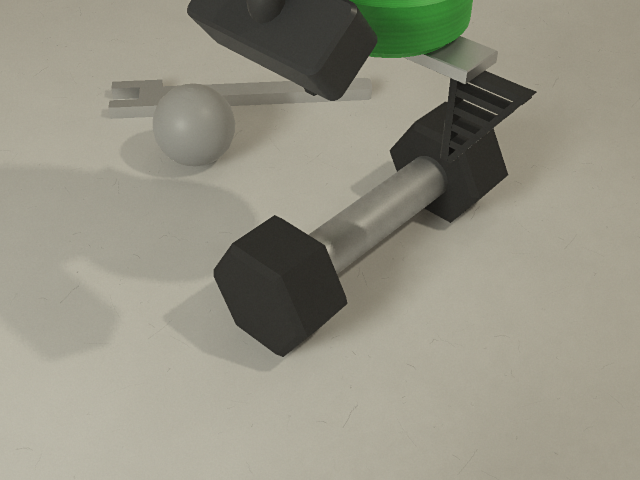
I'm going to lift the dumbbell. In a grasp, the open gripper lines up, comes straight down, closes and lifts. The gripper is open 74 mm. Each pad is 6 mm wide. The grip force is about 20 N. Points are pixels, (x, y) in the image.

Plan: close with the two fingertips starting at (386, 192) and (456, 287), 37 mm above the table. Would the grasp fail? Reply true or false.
true
